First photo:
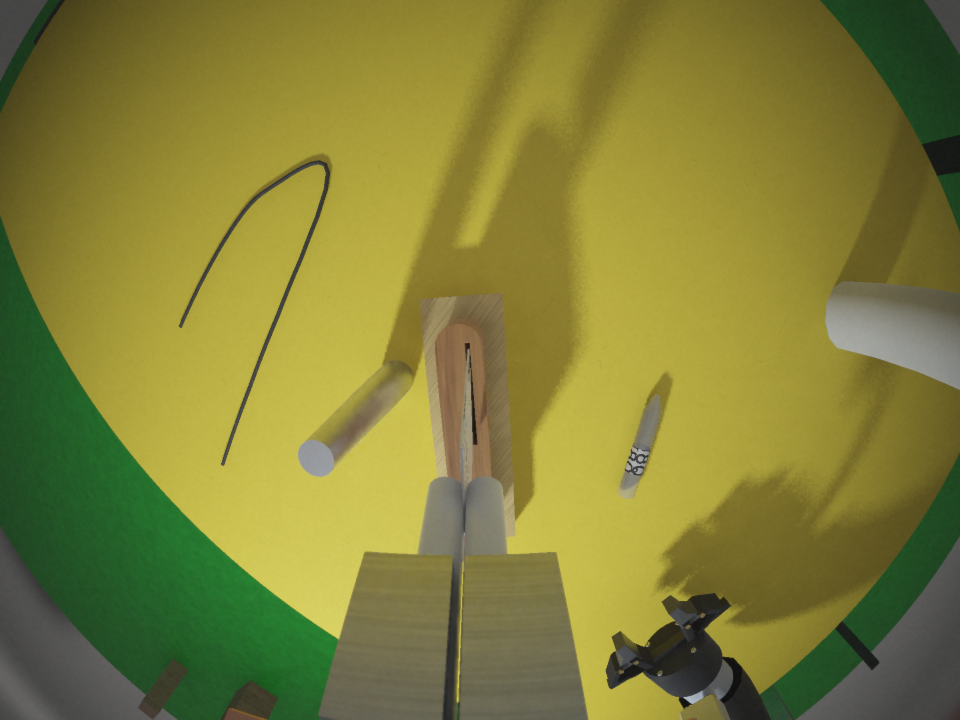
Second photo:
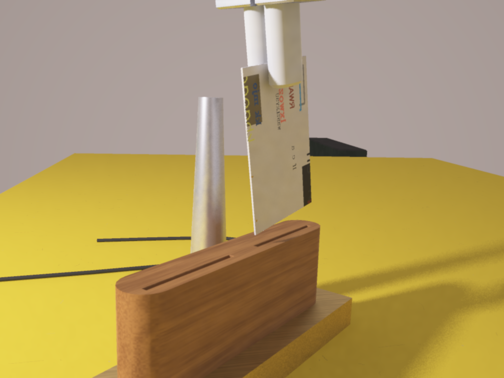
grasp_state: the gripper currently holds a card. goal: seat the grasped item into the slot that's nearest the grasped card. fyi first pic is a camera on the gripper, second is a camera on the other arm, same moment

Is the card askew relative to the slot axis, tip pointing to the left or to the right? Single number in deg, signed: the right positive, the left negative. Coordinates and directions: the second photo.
5
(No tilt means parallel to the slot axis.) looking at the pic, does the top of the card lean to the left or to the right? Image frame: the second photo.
left
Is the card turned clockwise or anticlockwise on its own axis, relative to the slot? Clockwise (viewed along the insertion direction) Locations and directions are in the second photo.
Clockwise
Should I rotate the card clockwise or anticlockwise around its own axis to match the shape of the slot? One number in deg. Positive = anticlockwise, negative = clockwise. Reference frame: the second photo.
3
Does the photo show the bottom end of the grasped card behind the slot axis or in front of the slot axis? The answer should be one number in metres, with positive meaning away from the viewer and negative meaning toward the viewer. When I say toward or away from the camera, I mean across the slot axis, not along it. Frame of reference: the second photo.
0.0002
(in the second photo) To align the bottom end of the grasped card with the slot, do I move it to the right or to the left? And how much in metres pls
Right, 0.0001 m
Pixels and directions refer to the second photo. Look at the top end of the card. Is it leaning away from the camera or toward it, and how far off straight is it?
Toward the camera, 9 degrees
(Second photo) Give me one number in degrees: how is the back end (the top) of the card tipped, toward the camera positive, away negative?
+9°
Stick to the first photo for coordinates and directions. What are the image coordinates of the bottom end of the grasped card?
(470, 400)
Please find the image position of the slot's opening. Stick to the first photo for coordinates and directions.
(471, 395)
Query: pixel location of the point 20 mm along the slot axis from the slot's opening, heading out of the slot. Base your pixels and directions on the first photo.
(469, 406)
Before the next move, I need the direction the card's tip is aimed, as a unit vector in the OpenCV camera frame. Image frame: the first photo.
[0.00, -0.34, 0.94]
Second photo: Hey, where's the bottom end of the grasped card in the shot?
(285, 217)
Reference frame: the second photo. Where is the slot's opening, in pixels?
(284, 235)
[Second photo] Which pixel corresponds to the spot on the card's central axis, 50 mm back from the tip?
(279, 130)
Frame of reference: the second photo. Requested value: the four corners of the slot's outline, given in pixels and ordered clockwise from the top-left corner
(253, 245), (306, 225), (310, 225), (257, 246)
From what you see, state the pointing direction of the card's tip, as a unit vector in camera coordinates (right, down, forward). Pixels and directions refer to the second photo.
[0.08, 0.94, 0.33]
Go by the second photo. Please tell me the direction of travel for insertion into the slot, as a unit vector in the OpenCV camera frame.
[-0.03, 0.98, 0.19]
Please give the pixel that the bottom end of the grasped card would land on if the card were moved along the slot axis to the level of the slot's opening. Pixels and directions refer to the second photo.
(284, 234)
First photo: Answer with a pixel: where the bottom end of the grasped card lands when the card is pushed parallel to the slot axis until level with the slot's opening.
(471, 395)
